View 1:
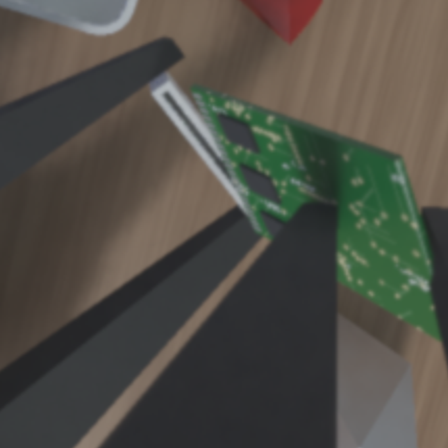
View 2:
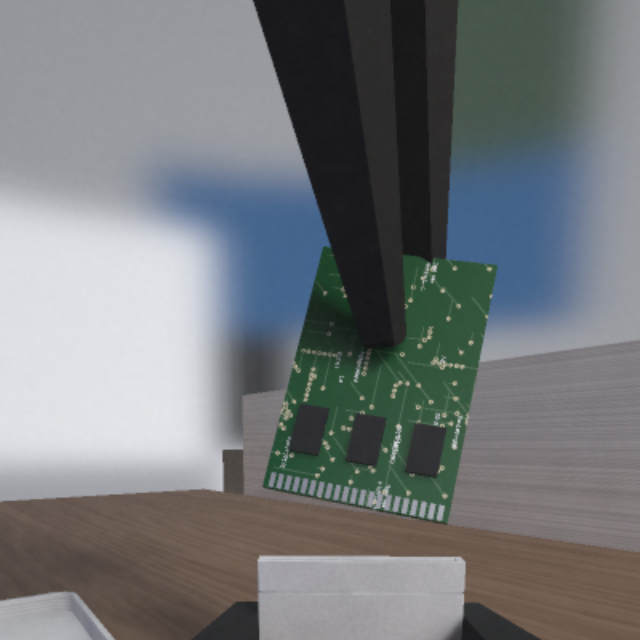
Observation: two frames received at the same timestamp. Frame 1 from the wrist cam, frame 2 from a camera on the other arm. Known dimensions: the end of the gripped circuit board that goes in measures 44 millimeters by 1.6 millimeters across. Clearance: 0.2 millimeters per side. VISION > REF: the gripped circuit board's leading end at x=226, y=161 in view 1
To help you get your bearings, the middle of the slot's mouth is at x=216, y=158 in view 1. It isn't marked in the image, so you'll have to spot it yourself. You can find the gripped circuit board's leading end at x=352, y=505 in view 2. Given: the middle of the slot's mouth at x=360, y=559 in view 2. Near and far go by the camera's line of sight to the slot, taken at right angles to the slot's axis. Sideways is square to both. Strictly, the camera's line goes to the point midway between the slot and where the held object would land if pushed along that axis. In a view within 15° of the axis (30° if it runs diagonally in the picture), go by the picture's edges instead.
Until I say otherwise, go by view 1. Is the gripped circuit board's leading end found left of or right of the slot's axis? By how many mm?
right, 1.9 mm
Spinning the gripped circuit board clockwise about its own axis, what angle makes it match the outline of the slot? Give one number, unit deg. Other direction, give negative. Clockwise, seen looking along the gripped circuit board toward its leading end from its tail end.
-10
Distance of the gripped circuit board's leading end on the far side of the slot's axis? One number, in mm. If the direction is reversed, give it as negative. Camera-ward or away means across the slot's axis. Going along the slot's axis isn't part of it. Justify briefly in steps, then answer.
View 1: leading end at x=226, y=161, slot at x=216, y=158
View 2: leading end at x=352, y=505, slot at x=360, y=559
Let g be the gap along the axis, d the offset away from view 1's camera, and s the offset to the right in view 1
s ≈ 1.9 mm
In view 1 it looks 1.8 mm out along the axis: 0.33 g + 0.94 d - 0.02 s = 1.8
In view 2 it looks 12.4 mm out along the axis: 0.97 g - 0.02 d + 0.26 s = 12.4
Solving: g = 12.2 mm, d = -2.3 mm
Answer: -2.3
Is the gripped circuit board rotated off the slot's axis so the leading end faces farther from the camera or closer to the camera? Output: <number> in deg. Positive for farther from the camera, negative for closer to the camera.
-10
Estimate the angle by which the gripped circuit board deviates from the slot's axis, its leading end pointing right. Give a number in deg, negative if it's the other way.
-20
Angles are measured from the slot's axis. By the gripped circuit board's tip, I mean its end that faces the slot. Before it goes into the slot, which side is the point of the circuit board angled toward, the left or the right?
It's angled toward the left.
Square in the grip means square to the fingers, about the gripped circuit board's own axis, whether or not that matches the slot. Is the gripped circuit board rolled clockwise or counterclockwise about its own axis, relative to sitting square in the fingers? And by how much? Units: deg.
counterclockwise, 25°
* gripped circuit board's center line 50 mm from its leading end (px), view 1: x=368, y=231
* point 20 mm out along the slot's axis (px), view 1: x=229, y=184
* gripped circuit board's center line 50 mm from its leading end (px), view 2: x=395, y=311
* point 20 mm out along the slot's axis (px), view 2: x=361, y=473
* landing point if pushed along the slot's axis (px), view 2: x=351, y=556
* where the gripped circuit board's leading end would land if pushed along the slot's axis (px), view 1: x=219, y=147
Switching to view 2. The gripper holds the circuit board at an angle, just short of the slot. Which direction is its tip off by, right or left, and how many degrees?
Left, 12 degrees
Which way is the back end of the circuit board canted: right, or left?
It's canted right.
